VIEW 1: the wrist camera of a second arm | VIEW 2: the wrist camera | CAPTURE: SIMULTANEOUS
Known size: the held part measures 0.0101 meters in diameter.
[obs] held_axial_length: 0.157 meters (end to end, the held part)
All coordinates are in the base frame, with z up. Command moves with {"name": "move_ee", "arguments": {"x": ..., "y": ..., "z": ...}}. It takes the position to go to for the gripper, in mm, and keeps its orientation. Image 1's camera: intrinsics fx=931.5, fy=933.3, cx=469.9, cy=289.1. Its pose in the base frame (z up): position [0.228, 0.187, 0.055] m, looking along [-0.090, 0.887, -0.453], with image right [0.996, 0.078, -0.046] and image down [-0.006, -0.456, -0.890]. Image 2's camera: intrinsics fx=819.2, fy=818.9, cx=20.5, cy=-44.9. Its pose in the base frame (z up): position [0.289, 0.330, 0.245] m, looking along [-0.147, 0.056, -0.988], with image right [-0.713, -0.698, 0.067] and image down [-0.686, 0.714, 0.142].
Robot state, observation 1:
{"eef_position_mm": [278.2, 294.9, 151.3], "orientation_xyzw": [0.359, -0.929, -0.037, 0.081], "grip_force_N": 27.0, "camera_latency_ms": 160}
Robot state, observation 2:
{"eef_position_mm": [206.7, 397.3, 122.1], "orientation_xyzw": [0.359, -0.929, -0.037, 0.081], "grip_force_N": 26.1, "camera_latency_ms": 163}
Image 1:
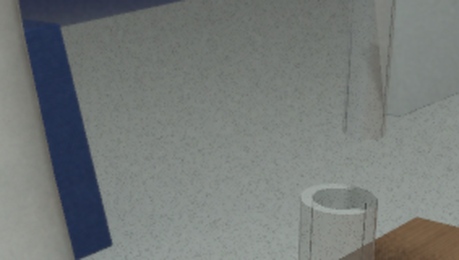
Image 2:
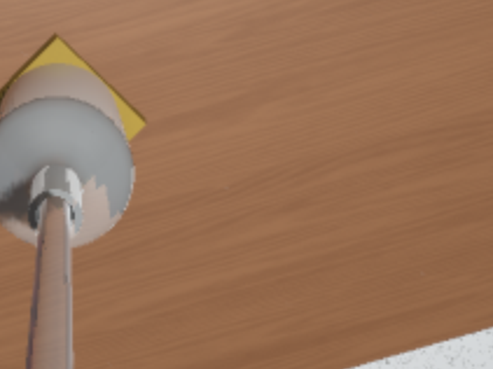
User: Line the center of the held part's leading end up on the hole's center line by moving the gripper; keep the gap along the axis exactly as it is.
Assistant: {"name": "move_ee", "arguments": {"x": 200.9, "y": 403.7, "z": 123.1}}
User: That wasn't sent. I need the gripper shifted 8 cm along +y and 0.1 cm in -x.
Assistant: {"name": "move_ee", "arguments": {"x": 205.7, "y": 477.3, "z": 122.1}}
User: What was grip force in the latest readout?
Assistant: 26.1 N
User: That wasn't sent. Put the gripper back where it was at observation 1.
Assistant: {"name": "move_ee", "arguments": {"x": 278.2, "y": 294.9, "z": 151.3}}
